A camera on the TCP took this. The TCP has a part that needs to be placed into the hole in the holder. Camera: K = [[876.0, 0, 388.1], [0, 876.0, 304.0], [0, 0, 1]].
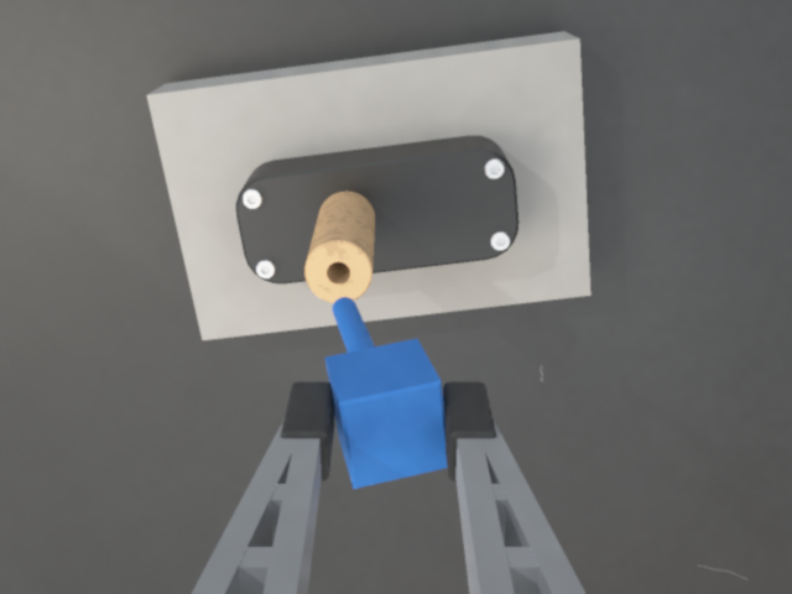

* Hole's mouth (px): (338, 273)
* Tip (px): (344, 307)
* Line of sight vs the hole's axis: 20.4 deg
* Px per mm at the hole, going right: 4.5
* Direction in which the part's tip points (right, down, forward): [-0.20, -0.37, 0.91]
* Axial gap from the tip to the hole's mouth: 24.2 mm
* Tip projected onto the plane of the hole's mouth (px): (349, 266)

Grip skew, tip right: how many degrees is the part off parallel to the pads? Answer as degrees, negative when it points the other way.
-11.6

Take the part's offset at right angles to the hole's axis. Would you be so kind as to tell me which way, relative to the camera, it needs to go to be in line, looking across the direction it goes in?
Away from the camera

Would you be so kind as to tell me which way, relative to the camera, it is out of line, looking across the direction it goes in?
Toward the camera

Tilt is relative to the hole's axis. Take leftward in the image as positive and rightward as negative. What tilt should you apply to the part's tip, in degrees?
-11.5°

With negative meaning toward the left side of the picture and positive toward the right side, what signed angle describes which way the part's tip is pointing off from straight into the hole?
-11.5°
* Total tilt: 11.6 deg
